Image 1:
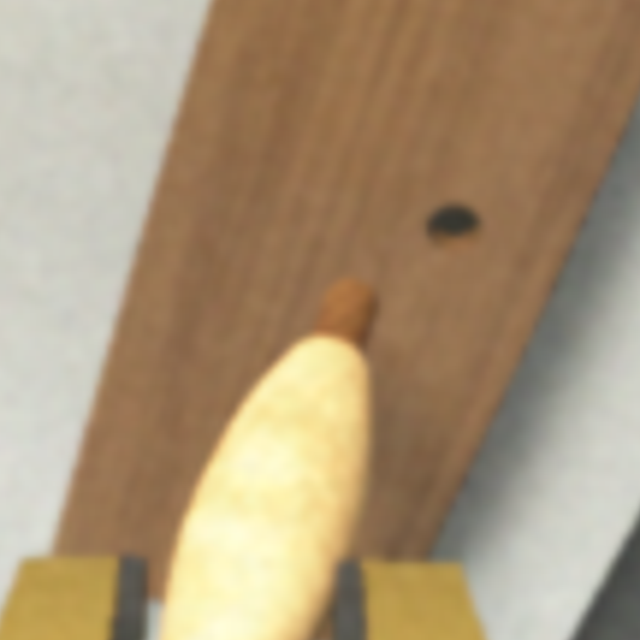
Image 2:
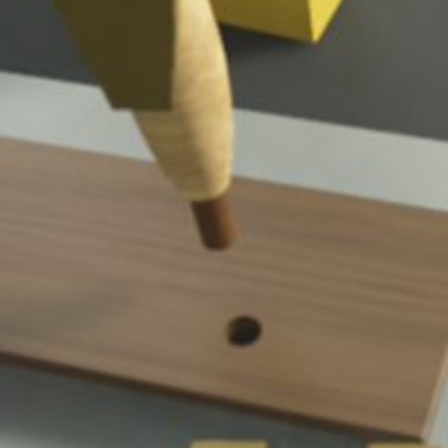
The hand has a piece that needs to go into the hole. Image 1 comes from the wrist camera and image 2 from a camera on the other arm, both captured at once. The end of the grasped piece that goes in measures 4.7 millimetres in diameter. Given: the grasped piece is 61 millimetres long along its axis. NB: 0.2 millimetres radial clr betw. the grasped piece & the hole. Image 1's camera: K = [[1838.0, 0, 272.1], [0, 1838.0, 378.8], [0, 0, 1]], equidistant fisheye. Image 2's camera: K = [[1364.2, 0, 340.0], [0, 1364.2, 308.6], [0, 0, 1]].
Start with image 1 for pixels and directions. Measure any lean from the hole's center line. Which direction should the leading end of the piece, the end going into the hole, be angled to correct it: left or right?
left

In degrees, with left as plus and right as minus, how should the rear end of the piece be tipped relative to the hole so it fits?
-9°

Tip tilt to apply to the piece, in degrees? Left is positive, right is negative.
+9°

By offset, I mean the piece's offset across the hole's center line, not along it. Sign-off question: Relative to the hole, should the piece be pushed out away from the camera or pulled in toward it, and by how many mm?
In toward the camera, 2 mm

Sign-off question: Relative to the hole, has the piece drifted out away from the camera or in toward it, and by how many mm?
Out away from the camera, 2 mm

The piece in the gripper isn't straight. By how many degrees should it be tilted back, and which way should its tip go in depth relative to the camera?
5°, tip away from the camera

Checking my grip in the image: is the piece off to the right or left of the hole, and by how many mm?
Left, 8 mm
